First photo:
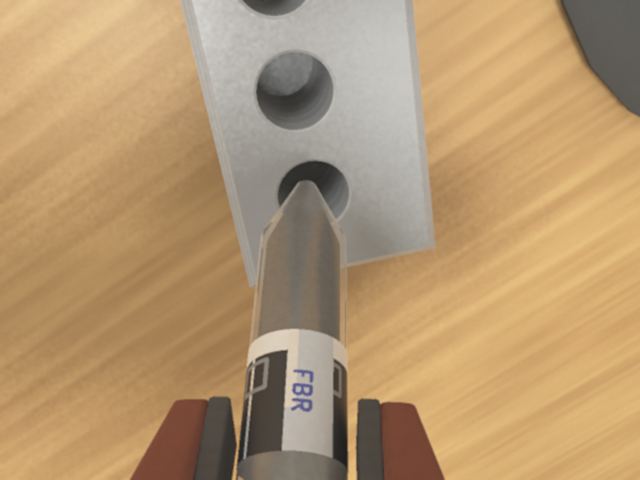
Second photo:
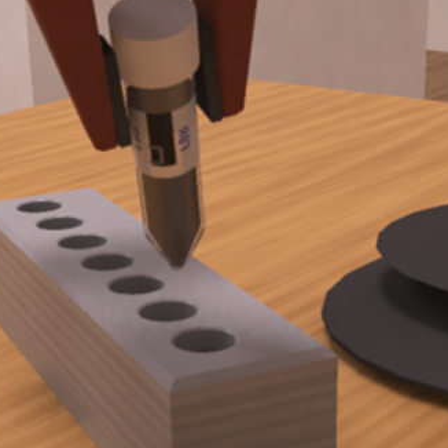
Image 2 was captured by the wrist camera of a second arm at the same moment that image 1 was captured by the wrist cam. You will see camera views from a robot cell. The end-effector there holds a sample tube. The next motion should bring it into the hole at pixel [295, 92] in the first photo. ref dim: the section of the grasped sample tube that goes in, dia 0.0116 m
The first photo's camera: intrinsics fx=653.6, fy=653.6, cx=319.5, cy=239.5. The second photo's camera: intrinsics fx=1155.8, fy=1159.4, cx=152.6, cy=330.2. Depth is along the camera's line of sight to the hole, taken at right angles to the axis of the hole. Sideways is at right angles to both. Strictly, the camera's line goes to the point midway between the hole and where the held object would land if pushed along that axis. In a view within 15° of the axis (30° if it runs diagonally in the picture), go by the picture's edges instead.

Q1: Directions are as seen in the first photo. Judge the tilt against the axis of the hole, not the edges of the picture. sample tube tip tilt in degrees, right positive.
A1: 17
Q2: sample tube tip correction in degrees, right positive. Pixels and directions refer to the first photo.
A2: -17
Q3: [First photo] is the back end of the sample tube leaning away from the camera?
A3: yes
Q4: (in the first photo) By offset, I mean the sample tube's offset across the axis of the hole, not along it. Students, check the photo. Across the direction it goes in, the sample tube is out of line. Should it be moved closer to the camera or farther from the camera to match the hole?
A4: Closer
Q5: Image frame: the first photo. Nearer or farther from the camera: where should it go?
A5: nearer
